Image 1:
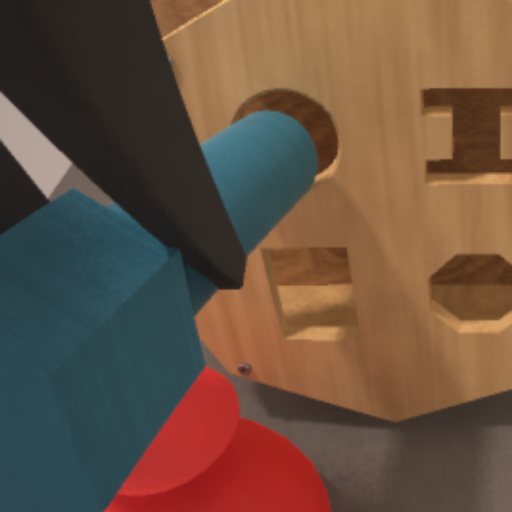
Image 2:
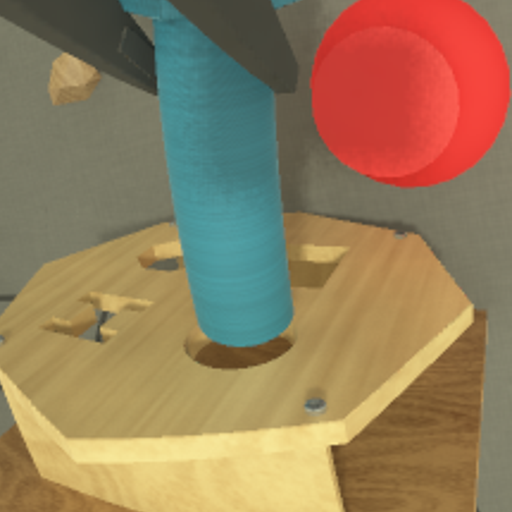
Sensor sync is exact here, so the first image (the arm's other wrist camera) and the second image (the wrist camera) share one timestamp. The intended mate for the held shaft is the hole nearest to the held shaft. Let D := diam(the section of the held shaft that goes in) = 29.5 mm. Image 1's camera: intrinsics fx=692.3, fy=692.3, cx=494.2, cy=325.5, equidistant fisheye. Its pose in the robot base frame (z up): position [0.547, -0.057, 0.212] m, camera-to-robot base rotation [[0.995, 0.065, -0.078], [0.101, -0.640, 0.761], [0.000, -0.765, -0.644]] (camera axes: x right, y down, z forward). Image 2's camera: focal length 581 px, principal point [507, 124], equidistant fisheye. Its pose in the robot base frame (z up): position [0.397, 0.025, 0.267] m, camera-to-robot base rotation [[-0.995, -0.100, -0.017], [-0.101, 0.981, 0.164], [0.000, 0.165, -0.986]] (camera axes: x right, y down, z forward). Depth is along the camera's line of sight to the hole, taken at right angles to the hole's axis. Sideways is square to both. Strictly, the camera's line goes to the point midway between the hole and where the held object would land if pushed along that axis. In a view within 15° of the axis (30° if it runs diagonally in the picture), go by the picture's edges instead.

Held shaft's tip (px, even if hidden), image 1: [272, 157]

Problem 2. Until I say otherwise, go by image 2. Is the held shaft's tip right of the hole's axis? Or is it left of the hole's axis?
Right

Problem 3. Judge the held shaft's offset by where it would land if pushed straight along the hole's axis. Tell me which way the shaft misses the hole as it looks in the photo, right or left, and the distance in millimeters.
Right, 2.9 millimeters
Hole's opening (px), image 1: [284, 143]
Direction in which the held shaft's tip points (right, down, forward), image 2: [-0.08, 0.94, 0.33]
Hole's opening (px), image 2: [240, 337]
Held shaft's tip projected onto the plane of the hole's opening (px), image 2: [249, 335]
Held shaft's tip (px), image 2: [246, 319]
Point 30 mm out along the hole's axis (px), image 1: [255, 192]

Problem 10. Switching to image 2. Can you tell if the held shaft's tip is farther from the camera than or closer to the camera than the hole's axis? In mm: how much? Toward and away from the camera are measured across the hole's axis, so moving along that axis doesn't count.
Farther, 0.4 mm

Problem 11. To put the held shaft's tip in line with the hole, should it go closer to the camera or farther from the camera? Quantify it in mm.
Closer, 0.4 mm
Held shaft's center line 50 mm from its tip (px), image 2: [222, 163]
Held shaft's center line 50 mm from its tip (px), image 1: [196, 221]
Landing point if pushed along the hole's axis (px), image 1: [277, 149]

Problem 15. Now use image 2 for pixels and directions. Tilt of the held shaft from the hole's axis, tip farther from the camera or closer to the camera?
Farther
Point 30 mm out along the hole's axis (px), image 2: [224, 243]

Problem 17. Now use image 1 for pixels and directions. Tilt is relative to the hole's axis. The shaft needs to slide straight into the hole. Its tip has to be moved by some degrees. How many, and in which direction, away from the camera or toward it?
5 degrees, toward the camera.

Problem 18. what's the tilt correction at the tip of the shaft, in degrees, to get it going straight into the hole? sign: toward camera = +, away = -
+5°
